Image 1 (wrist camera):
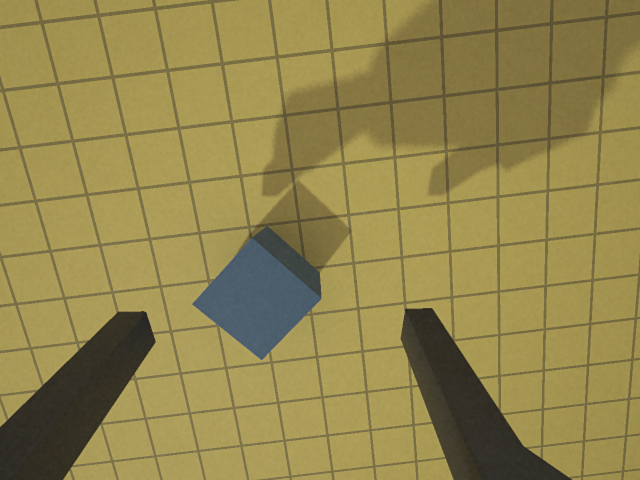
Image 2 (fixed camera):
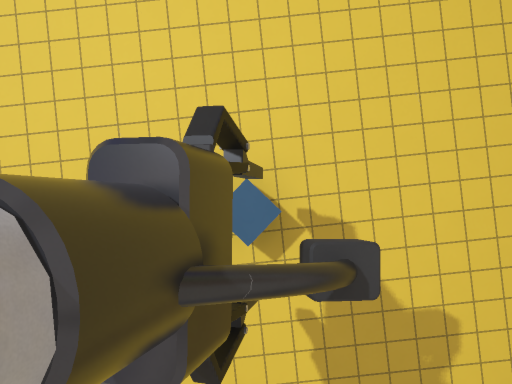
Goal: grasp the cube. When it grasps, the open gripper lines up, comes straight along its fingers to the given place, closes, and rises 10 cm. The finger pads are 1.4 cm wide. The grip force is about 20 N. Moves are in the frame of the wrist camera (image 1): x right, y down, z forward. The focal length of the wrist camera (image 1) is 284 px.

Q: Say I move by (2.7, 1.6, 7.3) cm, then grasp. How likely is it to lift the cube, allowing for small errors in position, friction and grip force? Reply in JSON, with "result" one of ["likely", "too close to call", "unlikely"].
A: {"result": "unlikely"}

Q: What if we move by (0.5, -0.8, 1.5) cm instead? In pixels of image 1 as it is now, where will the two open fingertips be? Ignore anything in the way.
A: (186, 296) and (404, 294)

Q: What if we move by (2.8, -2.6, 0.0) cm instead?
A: (234, 251) and (484, 249)

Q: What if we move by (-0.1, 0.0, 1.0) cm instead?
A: (164, 319) and (391, 316)

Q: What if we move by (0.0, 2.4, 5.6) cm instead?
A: (212, 341) and (372, 339)
